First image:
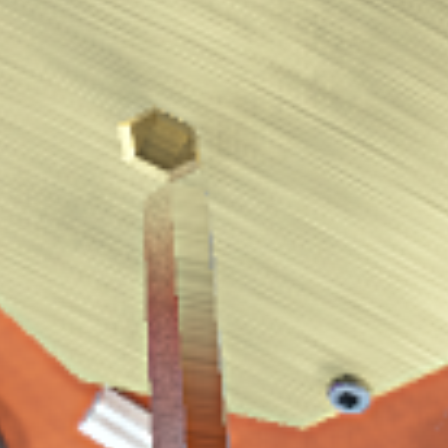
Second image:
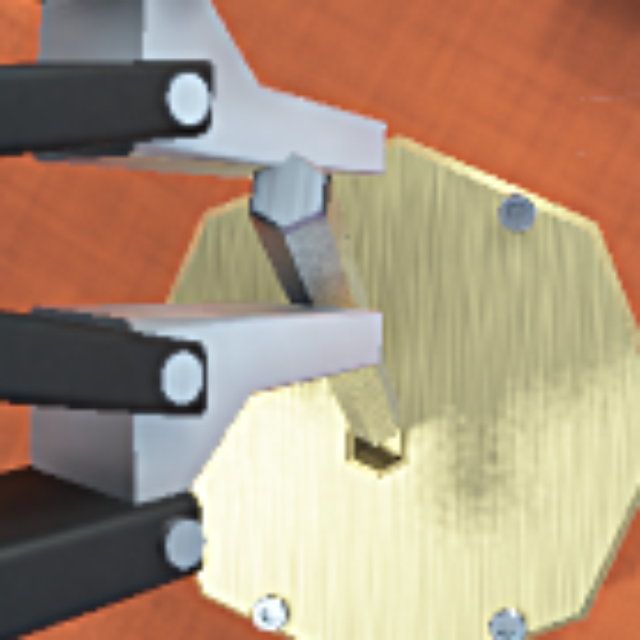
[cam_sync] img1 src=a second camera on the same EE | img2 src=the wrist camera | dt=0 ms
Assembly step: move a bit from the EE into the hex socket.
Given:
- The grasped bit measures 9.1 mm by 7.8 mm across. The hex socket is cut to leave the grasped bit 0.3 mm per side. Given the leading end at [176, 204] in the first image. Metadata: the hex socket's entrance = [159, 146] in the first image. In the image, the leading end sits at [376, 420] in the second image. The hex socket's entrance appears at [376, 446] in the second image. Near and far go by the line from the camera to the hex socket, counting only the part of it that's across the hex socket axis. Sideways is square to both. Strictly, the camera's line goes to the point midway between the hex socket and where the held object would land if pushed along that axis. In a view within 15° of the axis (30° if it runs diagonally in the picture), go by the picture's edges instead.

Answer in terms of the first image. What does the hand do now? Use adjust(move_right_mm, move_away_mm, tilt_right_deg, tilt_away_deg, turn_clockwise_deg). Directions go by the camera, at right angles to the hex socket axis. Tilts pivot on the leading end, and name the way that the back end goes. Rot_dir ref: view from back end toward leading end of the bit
adjust(-5.4, -0.9, -22, -1, 0)
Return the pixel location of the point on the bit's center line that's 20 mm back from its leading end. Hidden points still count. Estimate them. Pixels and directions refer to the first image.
[184, 330]
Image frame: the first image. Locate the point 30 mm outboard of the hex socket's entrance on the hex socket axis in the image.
[76, 291]
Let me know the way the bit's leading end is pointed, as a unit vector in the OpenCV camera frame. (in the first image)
[-0.06, -0.84, 0.54]
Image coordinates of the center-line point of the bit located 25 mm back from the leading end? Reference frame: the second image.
[358, 376]
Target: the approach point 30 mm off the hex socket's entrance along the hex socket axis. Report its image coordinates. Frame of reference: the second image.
[345, 474]
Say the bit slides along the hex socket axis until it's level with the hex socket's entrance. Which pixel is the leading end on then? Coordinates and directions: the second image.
[382, 415]
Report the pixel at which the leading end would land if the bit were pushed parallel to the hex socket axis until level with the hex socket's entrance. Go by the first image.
[193, 171]
